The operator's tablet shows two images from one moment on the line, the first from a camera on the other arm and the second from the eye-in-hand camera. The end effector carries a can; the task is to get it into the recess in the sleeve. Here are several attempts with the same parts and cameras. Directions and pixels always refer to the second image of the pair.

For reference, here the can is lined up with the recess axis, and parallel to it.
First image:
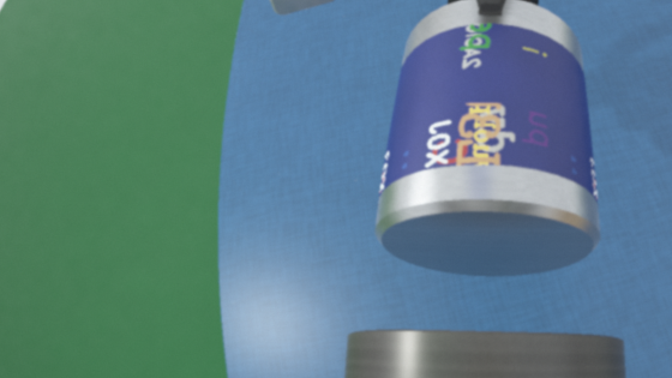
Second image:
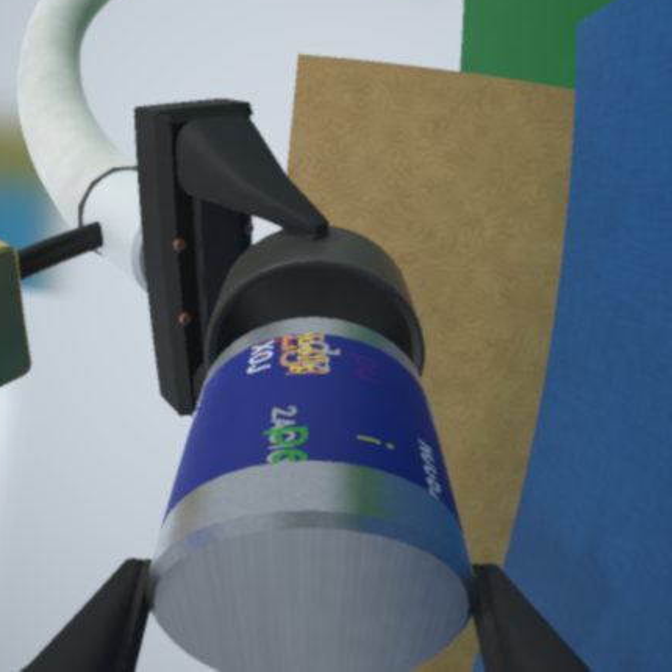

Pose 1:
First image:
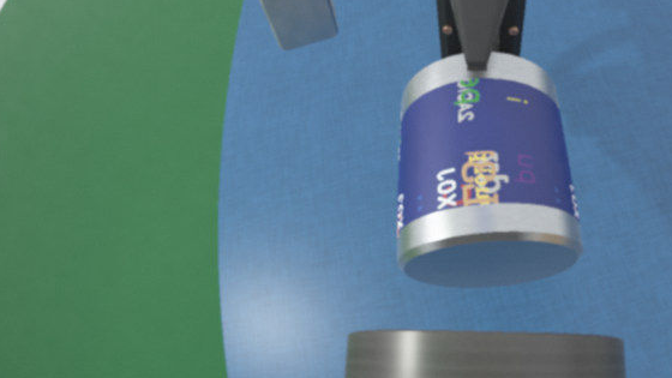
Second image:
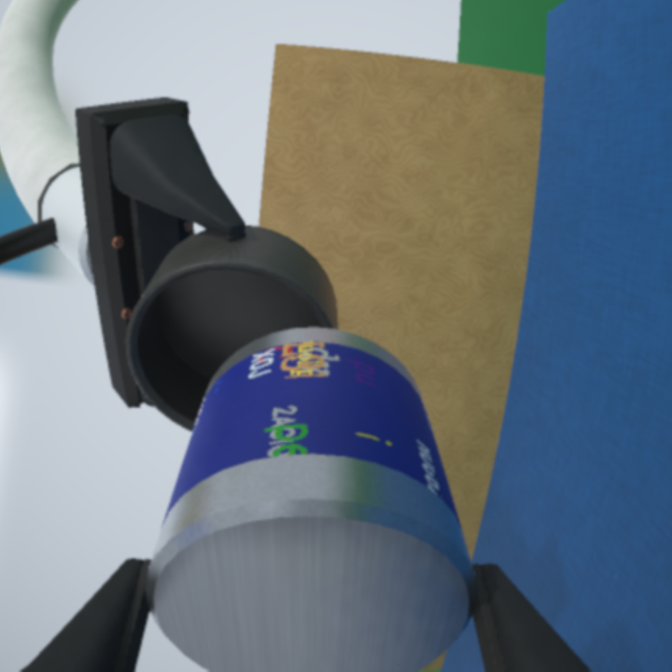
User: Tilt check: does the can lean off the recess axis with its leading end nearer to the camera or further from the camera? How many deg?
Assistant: Further, 5°

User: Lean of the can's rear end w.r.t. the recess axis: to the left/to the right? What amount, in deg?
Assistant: Left, 1°

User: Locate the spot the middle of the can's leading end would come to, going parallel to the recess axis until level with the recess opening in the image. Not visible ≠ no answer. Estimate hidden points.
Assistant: (314, 368)

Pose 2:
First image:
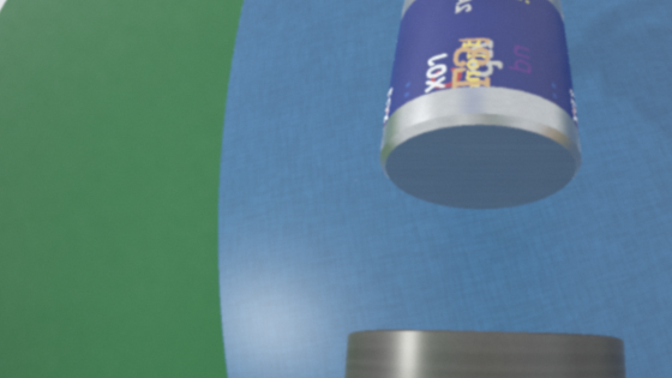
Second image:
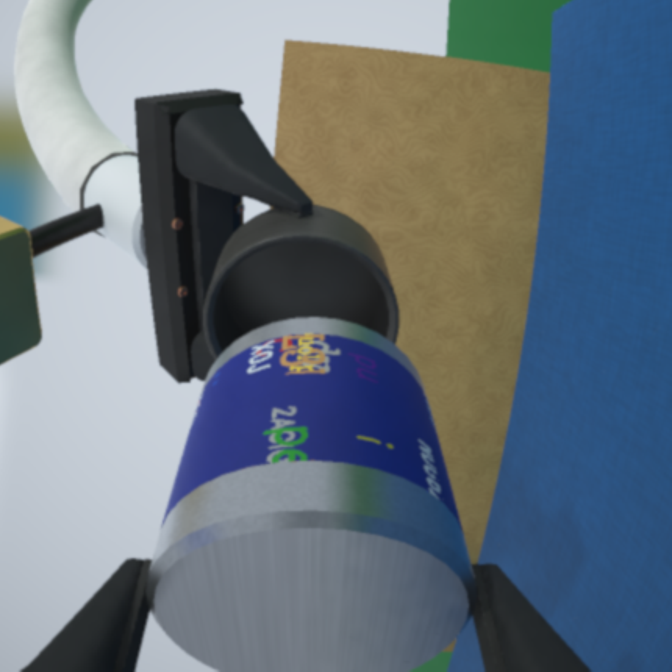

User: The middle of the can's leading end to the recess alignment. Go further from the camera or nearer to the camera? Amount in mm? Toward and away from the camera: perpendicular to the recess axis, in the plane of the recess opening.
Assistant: Further, 3 mm

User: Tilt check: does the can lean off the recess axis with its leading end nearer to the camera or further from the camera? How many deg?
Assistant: Further, 2°

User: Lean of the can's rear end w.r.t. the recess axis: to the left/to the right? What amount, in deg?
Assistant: Left, 1°

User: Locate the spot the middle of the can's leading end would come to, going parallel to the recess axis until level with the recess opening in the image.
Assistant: (311, 320)

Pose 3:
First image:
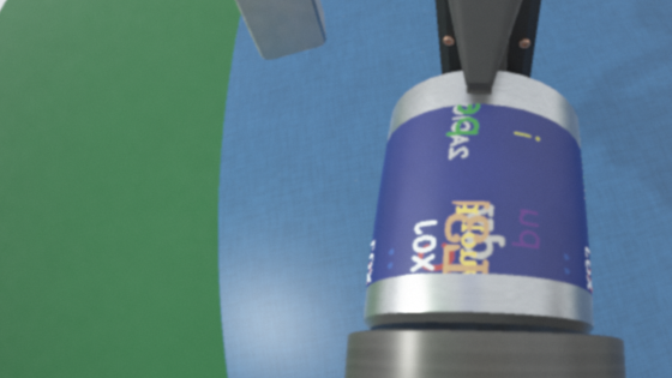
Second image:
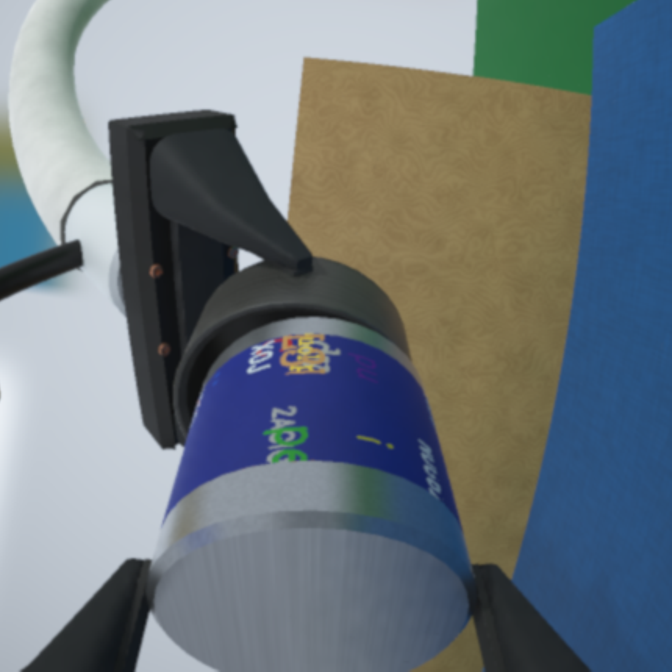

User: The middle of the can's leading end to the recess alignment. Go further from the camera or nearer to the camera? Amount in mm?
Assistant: Further, 2 mm

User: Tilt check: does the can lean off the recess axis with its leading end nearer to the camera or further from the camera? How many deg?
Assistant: 0°

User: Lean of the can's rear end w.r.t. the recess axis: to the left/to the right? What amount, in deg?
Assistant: Right, 1°

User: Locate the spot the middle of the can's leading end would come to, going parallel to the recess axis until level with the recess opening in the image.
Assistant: (314, 407)

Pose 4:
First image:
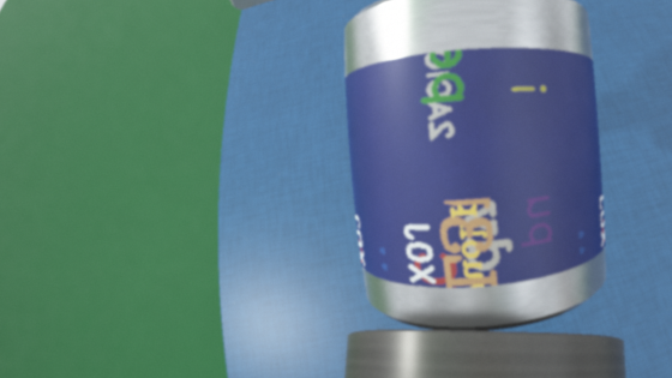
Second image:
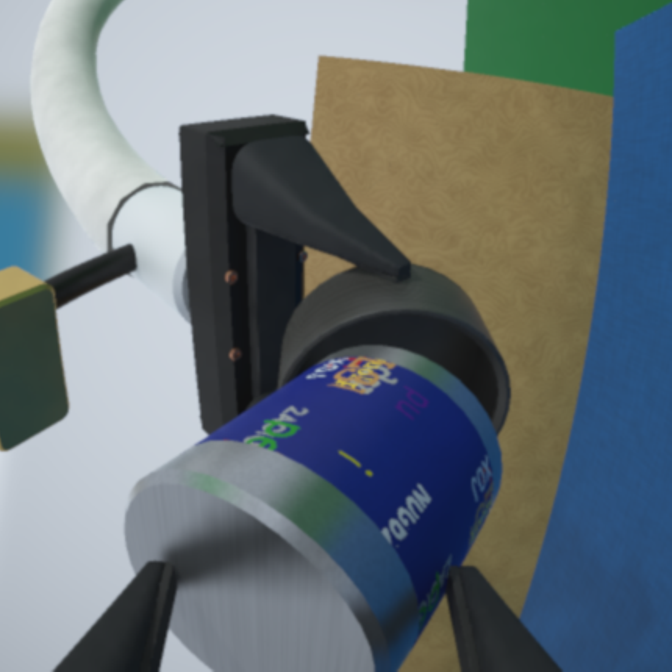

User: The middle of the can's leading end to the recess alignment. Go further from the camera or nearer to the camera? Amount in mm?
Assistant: Further, 1 mm

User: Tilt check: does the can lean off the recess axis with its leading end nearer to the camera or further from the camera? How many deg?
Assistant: Further, 14°

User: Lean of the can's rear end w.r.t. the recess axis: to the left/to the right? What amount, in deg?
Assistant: Left, 29°

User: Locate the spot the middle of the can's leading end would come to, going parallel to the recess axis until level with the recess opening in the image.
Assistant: (386, 413)

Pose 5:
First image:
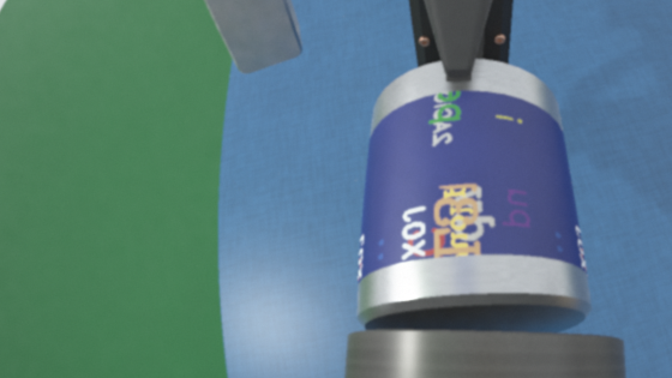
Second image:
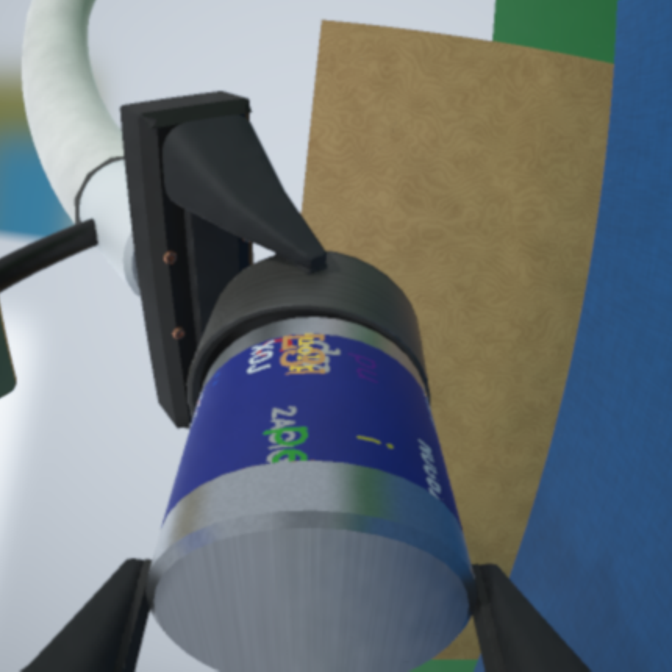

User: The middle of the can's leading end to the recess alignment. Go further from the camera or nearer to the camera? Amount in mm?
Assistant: Further, 3 mm

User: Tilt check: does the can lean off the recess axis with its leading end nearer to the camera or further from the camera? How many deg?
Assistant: Further, 5°

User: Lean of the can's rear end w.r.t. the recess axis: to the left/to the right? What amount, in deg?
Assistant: Right, 3°

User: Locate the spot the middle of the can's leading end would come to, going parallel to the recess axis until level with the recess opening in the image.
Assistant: (314, 402)
